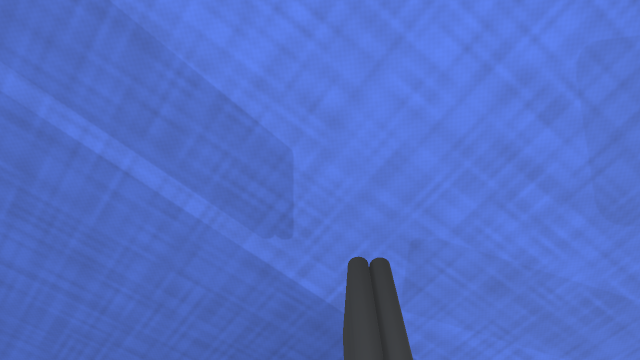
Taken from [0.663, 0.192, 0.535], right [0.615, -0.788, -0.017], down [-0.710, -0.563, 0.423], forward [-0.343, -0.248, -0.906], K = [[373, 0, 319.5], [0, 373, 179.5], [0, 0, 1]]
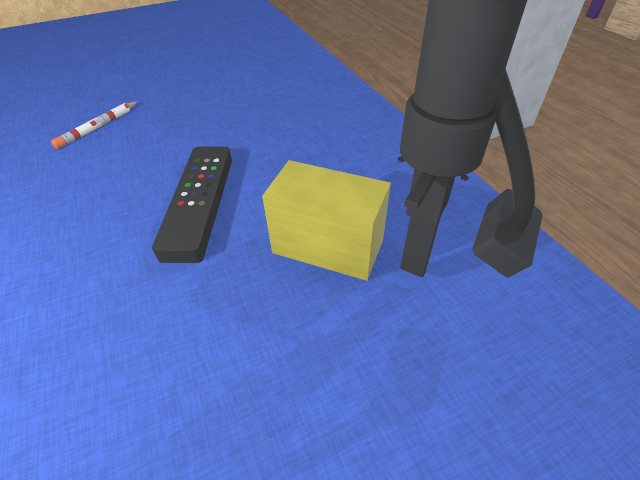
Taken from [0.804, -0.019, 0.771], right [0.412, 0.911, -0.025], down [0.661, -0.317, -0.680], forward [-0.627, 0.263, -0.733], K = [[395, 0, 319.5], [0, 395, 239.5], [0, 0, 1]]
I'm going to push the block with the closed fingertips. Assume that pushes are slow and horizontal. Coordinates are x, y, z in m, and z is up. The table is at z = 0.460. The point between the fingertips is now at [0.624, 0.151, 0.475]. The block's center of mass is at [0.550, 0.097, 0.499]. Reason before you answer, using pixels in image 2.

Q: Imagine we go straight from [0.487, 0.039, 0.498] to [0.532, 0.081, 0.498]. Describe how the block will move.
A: Center of mass: [327, 220]
Path: [252, 200] to [305, 215]
The line of the push goes through the center of mass.
That leaves almost no lever to turn it.
Answer: It slides along with almost no turn.
